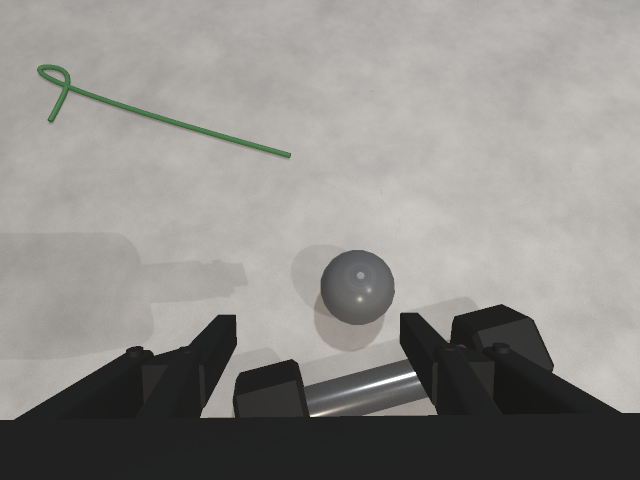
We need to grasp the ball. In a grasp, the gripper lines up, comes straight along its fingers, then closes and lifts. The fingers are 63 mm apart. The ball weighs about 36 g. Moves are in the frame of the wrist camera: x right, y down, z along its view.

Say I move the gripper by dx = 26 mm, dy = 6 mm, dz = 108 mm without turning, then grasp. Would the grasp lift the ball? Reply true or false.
true

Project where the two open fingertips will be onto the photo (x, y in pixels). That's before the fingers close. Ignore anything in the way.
(311, 303) and (408, 302)

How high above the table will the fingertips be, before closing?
26 mm

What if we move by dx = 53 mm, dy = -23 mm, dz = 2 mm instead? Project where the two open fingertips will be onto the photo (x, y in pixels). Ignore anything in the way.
(373, 269) and (534, 267)

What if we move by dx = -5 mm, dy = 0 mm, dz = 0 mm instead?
(224, 329) and (387, 327)

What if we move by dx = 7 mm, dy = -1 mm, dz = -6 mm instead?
(251, 331) and (421, 329)

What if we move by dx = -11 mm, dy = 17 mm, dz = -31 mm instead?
(179, 406) and (382, 404)
